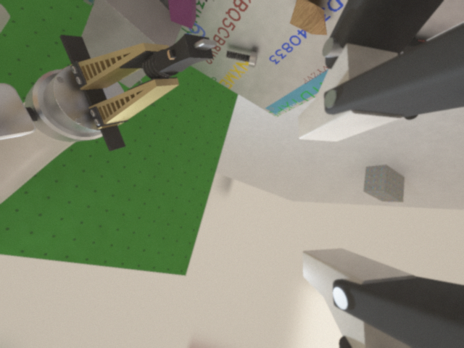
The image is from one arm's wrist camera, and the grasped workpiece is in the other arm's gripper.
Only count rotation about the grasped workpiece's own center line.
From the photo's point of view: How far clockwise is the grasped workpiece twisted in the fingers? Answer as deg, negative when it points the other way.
0
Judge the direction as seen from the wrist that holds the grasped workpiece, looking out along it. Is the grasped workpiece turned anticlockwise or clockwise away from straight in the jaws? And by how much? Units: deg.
0°
